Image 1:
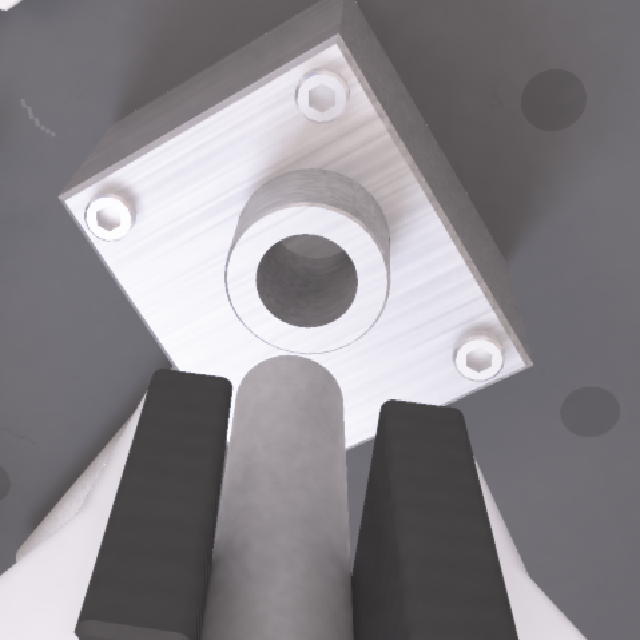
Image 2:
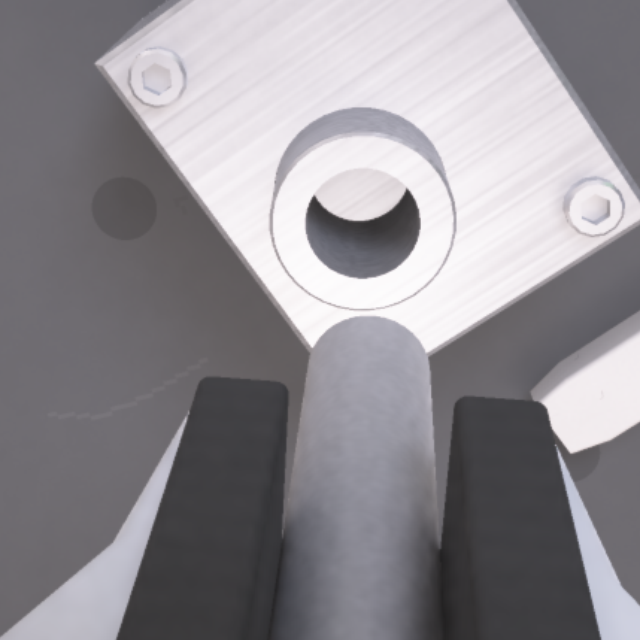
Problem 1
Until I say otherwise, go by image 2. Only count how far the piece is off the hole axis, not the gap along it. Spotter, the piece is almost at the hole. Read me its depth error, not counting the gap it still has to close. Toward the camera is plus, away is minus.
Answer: -3 mm
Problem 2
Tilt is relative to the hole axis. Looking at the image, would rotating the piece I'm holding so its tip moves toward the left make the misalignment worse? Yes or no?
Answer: No
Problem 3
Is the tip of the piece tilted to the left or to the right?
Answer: The tip is tilted to the right.
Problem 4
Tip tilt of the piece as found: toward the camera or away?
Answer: As found, the tip is tilted 2° toward the camera.
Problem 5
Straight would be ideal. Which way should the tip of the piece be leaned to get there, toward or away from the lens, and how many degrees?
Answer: Away from the lens, 2°
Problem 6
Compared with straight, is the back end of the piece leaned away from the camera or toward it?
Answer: Away from the camera
